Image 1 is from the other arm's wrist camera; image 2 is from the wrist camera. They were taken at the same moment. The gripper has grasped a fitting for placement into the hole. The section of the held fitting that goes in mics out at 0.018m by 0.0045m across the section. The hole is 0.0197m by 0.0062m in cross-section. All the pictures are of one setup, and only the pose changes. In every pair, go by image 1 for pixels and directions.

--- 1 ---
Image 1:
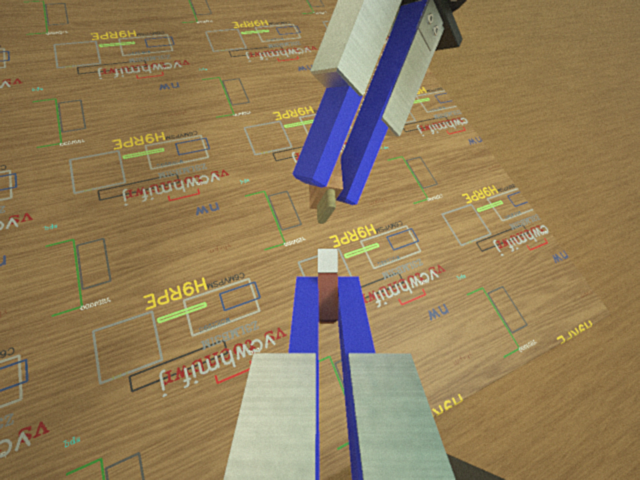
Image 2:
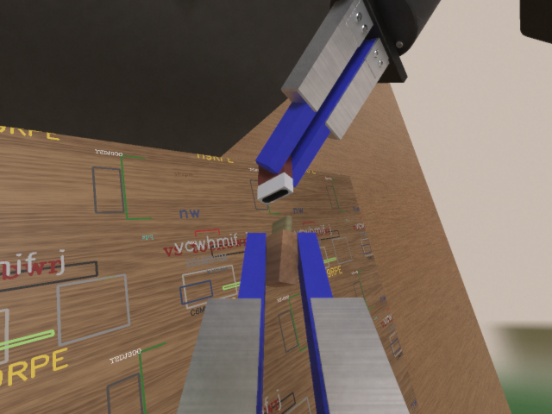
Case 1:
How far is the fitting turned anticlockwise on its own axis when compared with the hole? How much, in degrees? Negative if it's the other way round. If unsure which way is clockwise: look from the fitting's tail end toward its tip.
+18.9
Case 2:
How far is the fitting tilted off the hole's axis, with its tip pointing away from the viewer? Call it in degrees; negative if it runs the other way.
-8.9
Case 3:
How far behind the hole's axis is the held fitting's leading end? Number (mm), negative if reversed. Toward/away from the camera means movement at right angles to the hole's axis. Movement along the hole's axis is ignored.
-5.0

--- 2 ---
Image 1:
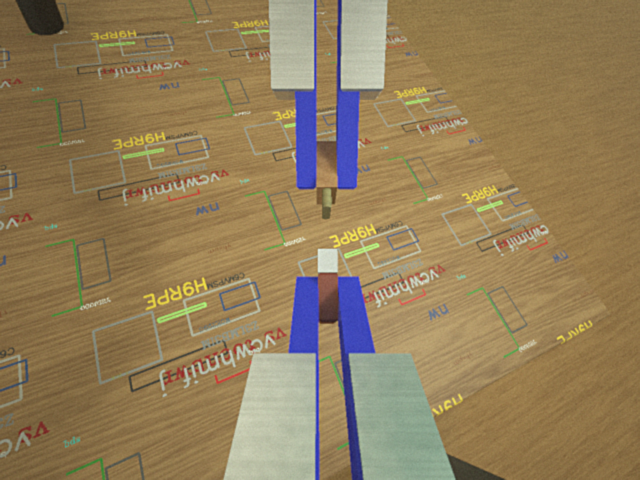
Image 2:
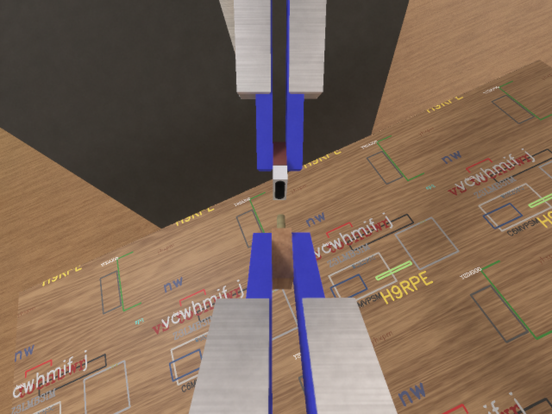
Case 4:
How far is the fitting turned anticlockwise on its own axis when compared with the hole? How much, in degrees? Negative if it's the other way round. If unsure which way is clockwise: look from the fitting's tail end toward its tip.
0.0
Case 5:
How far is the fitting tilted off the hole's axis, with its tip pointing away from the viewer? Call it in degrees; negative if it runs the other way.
0.0
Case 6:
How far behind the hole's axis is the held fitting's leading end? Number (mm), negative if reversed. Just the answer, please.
0.0

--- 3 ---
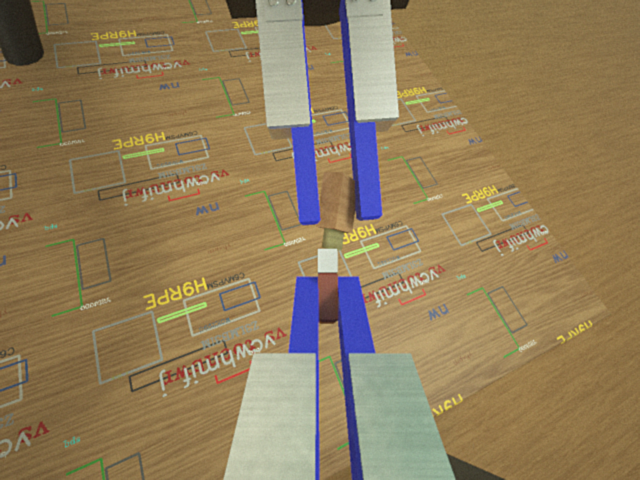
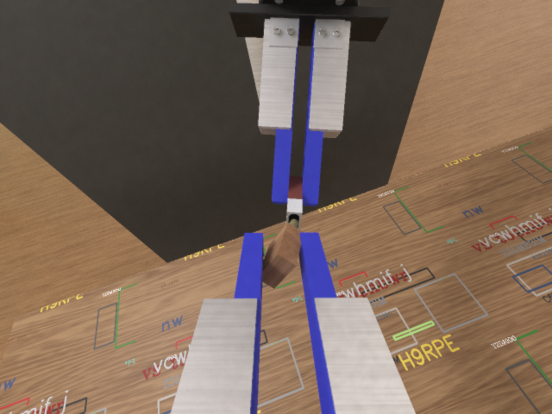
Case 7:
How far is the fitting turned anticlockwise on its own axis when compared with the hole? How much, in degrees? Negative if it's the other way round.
-27.2
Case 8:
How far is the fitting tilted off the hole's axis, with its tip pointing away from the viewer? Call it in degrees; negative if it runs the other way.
+16.1
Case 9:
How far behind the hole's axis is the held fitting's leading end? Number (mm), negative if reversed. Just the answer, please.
+1.1

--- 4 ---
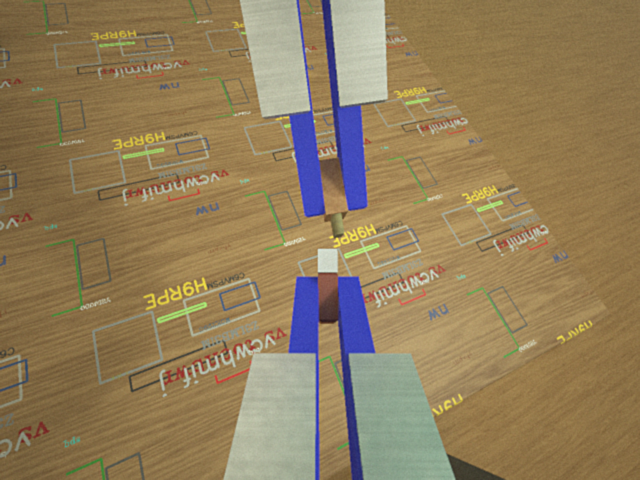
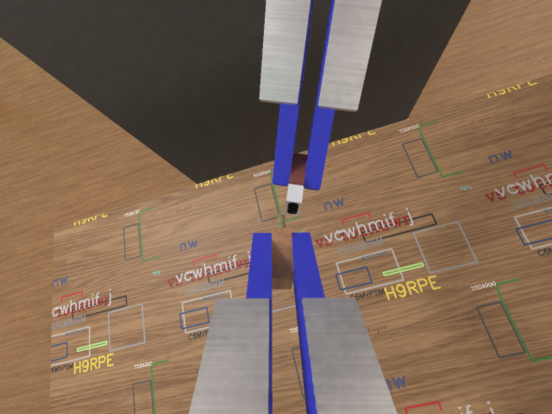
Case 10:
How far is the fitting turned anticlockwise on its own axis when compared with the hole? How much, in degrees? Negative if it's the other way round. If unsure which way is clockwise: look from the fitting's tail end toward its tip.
0.0
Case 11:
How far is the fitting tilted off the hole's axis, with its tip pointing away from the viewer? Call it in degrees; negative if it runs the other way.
+11.8
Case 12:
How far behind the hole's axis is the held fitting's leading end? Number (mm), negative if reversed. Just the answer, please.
-1.0
